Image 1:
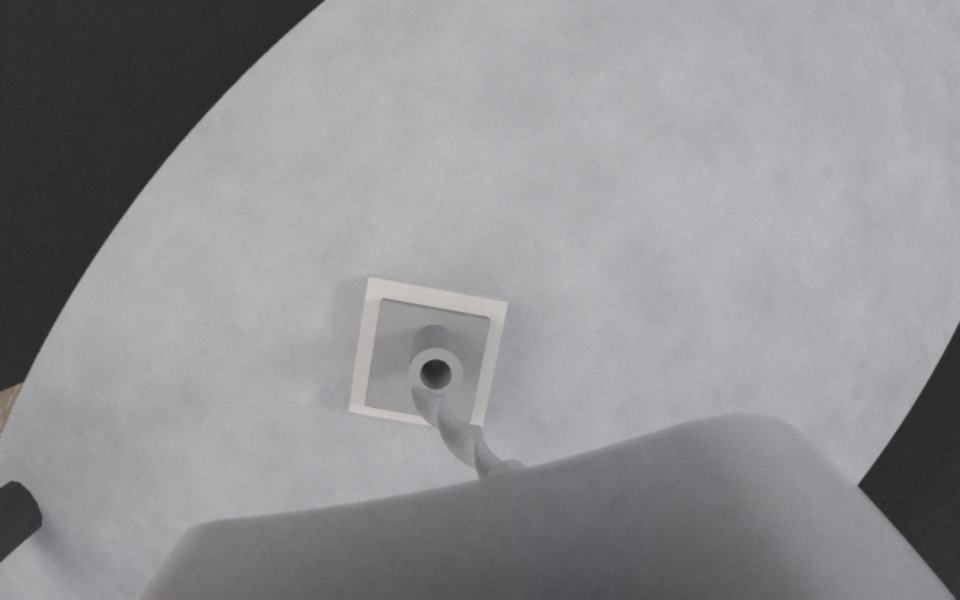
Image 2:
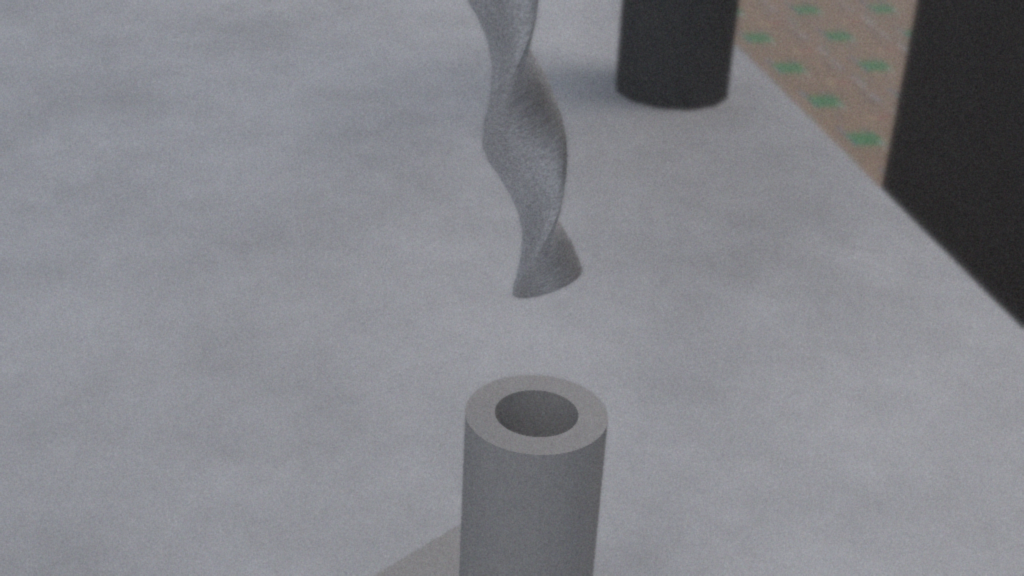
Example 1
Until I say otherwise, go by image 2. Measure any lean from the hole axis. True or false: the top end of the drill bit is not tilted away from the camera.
True
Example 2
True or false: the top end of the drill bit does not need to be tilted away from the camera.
False
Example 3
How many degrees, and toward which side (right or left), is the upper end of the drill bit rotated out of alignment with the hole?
9.9° to the left
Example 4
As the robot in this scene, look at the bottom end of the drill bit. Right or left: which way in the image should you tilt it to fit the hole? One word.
left
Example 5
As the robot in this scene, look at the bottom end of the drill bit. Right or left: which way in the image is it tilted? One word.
right
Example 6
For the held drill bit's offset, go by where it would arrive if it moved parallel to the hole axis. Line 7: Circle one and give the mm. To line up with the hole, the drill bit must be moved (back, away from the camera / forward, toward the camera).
Forward, toward the camera, 5.0 mm
